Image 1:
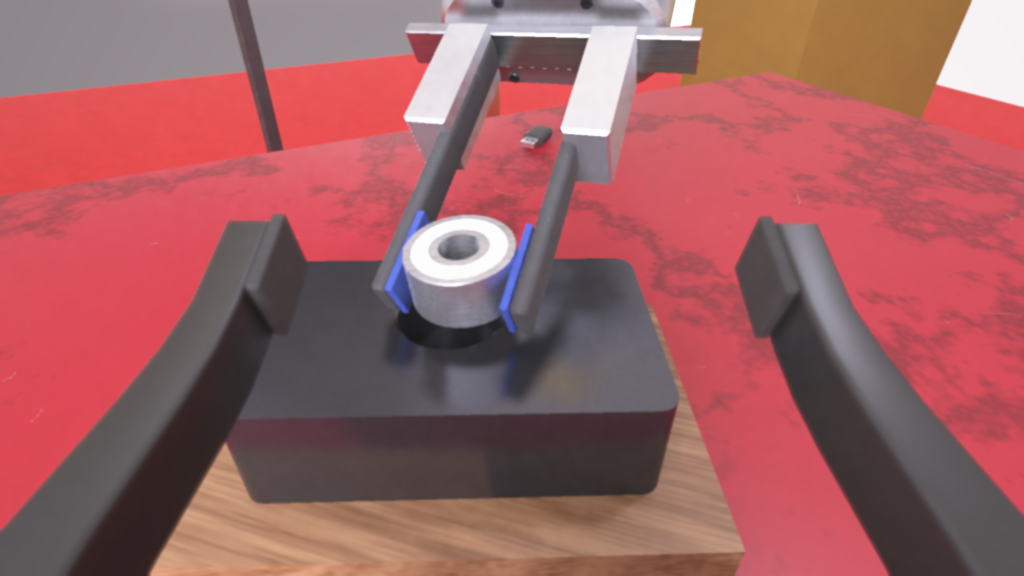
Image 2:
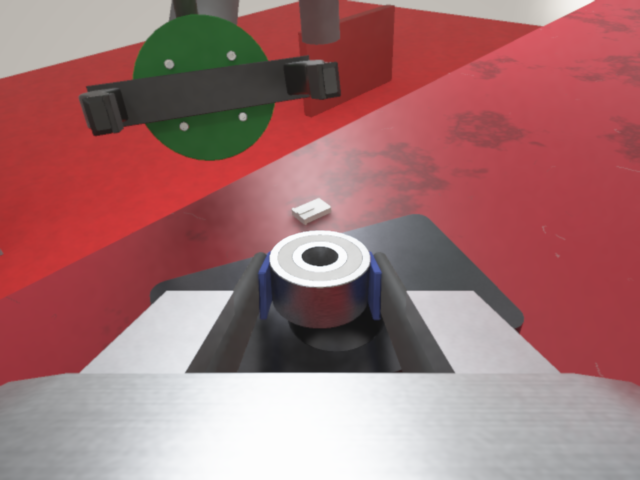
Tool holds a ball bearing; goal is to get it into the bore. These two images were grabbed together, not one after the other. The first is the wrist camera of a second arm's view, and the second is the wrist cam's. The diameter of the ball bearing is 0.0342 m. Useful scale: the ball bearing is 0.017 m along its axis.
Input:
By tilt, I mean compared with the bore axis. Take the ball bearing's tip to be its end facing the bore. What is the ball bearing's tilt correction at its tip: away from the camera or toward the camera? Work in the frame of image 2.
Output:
The tip needs 7° away from the camera.
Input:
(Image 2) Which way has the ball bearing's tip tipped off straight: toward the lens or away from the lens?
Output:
Toward the lens, by 7°.
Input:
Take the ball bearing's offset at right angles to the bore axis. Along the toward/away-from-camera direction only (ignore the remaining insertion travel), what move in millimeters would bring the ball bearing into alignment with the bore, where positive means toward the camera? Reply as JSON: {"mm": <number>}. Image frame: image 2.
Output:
{"mm": -0.8}
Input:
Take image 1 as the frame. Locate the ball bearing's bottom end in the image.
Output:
(466, 289)
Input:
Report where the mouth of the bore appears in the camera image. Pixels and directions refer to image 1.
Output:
(450, 311)
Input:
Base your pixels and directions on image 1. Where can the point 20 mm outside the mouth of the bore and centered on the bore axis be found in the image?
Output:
(447, 260)
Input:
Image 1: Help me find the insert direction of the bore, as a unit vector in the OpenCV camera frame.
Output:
[-0.01, 0.82, 0.58]
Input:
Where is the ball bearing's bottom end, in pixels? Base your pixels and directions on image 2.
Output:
(320, 295)
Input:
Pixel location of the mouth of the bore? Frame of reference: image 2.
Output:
(336, 311)
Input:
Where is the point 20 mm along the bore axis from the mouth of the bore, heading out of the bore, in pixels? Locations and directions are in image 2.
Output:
(334, 271)
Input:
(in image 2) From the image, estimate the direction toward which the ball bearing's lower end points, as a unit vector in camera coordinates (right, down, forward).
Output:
[0.00, 0.85, 0.52]
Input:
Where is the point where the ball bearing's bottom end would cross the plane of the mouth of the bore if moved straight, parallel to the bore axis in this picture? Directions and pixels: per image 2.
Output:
(321, 314)
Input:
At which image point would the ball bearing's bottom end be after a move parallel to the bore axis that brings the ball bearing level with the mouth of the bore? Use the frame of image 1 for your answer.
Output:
(468, 313)
